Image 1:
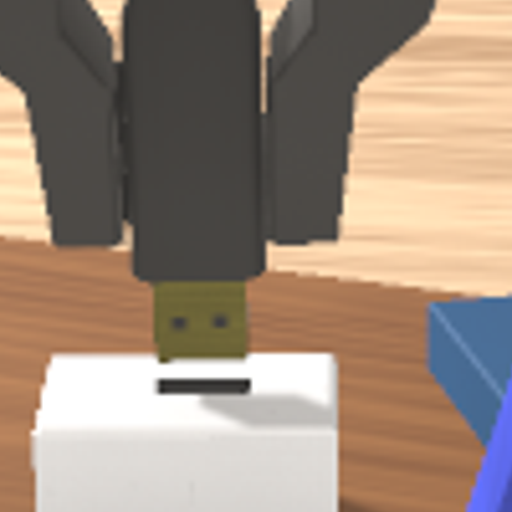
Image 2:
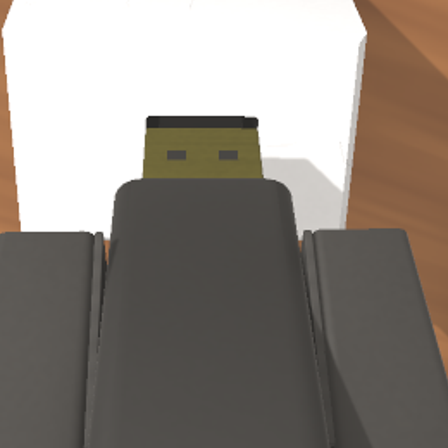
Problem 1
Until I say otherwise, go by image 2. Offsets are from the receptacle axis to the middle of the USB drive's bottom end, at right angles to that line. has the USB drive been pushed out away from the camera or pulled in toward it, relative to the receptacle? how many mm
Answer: pulled in toward the camera, 1.0 mm

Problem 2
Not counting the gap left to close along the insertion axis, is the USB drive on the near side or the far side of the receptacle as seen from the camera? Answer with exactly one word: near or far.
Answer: near

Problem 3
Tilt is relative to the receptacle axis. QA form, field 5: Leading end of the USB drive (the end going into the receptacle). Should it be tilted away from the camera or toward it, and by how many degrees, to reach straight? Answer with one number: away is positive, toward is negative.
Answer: 3°

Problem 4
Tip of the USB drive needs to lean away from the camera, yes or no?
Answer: Yes
